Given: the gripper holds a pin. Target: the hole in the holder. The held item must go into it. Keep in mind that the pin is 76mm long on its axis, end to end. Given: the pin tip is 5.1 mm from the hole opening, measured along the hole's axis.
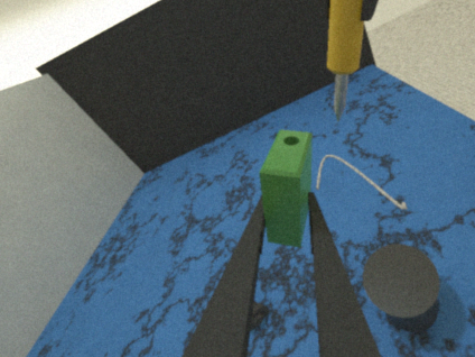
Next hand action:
Shift the pin 0.0226 m left and 0.0108 m closer to the camera. Then push it straight in.

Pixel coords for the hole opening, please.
[291, 140]

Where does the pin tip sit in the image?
[338, 121]

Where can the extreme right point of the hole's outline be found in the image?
[299, 140]

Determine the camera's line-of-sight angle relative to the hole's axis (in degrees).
56°

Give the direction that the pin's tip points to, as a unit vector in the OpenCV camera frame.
[0.02, 0.83, 0.56]

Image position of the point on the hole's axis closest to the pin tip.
[291, 131]

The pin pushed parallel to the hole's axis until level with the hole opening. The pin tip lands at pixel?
[337, 130]
